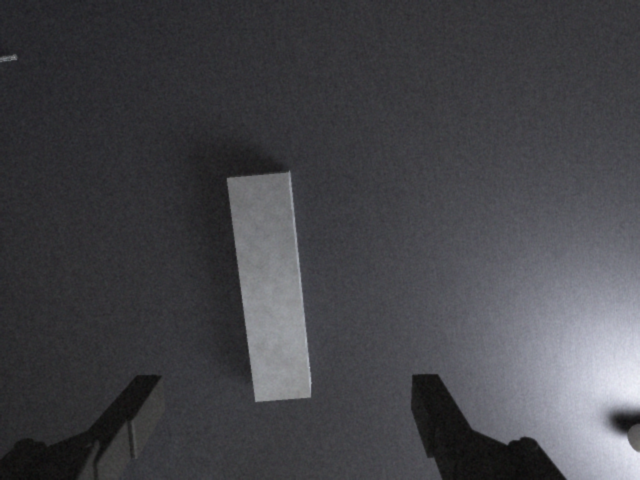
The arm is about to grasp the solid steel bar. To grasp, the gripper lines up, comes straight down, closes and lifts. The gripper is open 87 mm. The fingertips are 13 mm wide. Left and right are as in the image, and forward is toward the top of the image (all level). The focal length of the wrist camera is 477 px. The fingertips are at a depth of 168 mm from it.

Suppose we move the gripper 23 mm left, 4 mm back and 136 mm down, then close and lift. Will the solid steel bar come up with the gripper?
Yes

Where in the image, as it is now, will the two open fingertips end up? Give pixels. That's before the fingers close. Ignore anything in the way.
(197, 285) and (334, 285)

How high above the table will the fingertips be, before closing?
8 mm
